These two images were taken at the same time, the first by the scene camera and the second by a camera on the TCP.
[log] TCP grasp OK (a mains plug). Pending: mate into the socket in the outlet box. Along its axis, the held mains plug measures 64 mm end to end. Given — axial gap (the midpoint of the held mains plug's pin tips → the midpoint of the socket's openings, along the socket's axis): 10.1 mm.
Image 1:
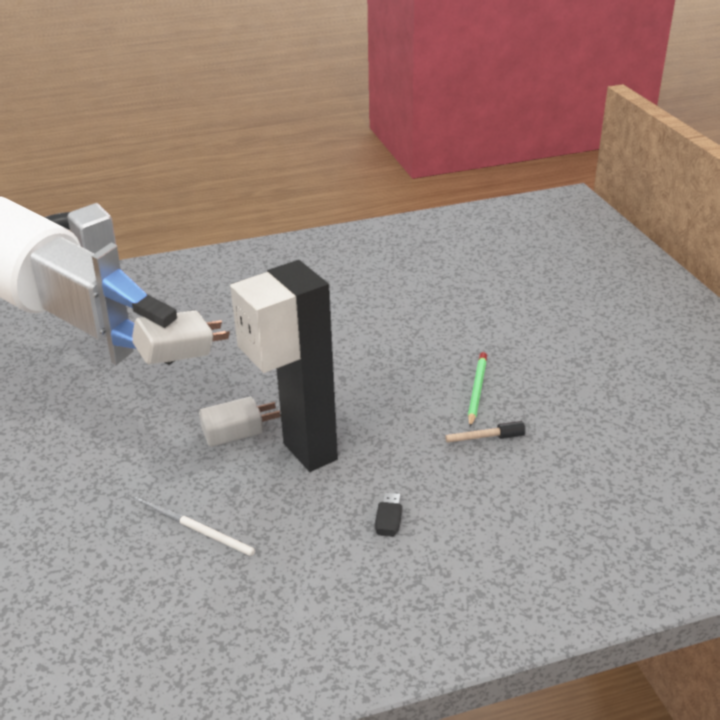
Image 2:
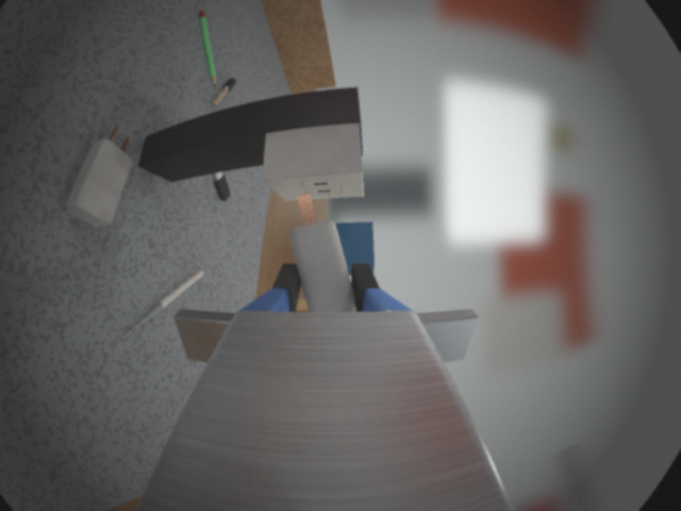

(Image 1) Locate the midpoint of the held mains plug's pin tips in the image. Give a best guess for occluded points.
(225, 329)
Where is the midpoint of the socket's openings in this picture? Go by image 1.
(245, 324)
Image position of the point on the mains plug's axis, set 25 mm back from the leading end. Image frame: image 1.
(193, 334)
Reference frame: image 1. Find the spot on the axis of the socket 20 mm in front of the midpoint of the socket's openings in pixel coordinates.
(219, 334)
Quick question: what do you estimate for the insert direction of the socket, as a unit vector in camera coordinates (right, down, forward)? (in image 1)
[0.84, -0.34, 0.42]
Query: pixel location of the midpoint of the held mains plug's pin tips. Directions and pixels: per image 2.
(304, 198)
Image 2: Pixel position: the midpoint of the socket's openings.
(322, 187)
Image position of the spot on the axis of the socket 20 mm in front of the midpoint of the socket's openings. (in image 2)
(322, 221)
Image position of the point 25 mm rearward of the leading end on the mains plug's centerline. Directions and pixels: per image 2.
(315, 243)
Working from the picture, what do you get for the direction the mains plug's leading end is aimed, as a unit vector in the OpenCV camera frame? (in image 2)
[-0.25, -0.96, 0.11]
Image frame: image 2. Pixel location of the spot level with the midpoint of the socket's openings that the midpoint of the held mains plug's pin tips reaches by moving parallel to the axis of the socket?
(304, 180)
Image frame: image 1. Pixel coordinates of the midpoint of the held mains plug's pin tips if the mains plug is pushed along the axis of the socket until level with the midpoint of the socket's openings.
(237, 325)
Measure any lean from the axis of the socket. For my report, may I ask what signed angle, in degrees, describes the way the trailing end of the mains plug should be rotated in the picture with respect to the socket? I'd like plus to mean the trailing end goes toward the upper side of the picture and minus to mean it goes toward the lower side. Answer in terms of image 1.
-10.6°
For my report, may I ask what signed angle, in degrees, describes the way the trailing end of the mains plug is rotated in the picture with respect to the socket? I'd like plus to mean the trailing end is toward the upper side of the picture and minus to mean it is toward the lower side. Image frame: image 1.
+10.6°
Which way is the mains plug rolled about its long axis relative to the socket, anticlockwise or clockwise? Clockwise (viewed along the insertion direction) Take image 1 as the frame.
Clockwise
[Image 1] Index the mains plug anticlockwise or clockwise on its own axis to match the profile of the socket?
Anticlockwise
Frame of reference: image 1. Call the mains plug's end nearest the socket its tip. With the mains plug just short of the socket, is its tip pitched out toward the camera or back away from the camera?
Back away from the camera
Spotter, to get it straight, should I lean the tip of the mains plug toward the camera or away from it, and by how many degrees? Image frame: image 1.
Toward the camera, 9.2°
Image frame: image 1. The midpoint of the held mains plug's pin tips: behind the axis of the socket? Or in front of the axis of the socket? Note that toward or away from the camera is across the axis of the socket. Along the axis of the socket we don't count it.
Behind
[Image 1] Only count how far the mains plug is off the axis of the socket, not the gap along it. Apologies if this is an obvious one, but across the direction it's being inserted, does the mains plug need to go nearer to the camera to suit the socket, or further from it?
nearer
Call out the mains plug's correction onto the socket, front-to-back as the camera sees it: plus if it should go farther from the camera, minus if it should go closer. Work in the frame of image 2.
+11.3 mm
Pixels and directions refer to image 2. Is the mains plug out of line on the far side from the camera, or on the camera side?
On the camera side, 11.3 mm.
